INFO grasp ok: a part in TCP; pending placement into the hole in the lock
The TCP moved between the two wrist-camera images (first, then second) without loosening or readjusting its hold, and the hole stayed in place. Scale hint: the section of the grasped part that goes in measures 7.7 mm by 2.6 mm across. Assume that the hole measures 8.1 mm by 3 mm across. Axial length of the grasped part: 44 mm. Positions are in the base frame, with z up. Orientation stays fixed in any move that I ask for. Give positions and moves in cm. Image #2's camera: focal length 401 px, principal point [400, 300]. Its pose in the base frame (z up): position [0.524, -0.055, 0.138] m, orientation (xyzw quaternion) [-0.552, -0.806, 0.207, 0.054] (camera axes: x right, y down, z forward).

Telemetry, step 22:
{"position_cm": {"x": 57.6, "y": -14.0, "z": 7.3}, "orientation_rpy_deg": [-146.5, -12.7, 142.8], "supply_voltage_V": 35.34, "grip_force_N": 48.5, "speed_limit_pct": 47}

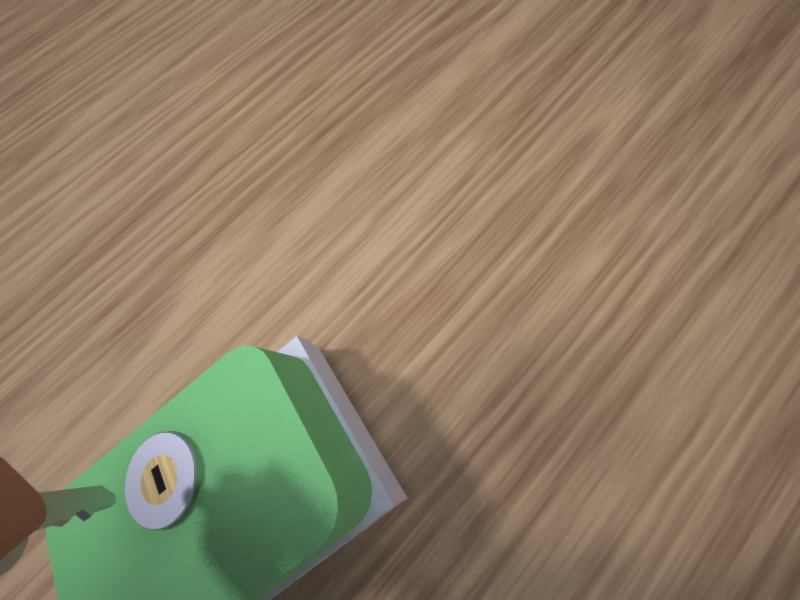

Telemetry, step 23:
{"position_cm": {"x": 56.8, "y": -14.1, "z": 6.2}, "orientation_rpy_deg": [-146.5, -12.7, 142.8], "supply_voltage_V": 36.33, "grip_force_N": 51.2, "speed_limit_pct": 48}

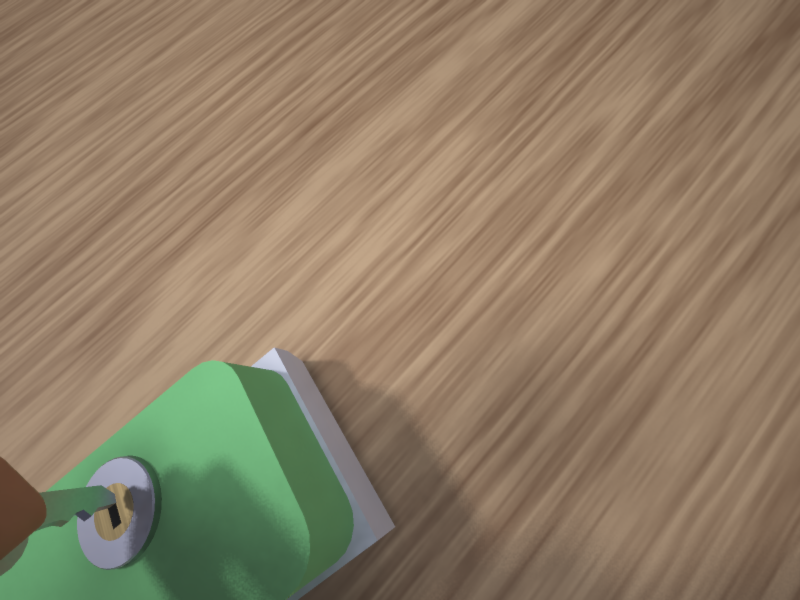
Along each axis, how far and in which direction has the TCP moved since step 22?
{"x": -0.8, "y": -0.1, "z": -1.1}

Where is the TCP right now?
{"x": 56.8, "y": -14.1, "z": 6.2}
